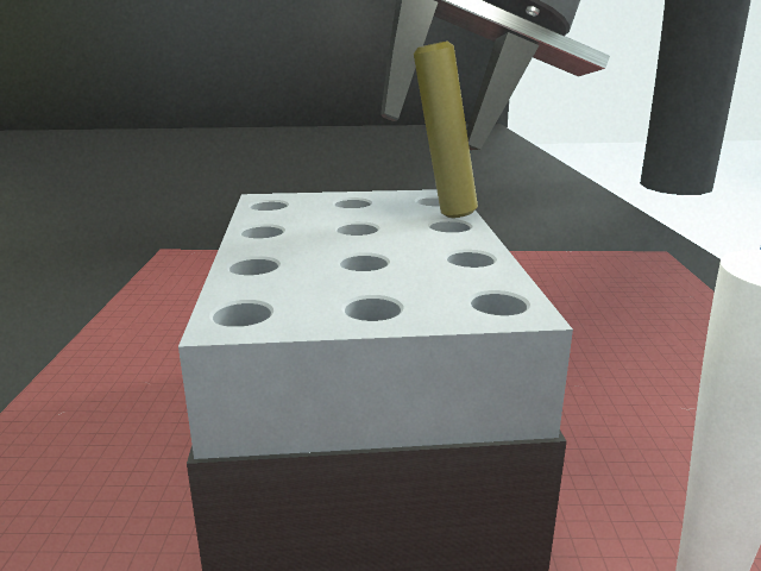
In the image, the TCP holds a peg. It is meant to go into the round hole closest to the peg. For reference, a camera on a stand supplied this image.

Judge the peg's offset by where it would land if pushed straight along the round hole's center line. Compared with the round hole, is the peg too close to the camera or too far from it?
Too far
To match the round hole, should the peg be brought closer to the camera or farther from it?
Closer
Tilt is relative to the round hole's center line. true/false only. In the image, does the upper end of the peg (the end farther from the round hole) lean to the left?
true
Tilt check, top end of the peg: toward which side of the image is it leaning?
Left
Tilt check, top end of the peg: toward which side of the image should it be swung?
Right
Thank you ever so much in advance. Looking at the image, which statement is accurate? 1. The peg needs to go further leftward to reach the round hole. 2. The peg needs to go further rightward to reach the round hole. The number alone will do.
1
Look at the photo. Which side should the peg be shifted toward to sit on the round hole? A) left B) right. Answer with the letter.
A
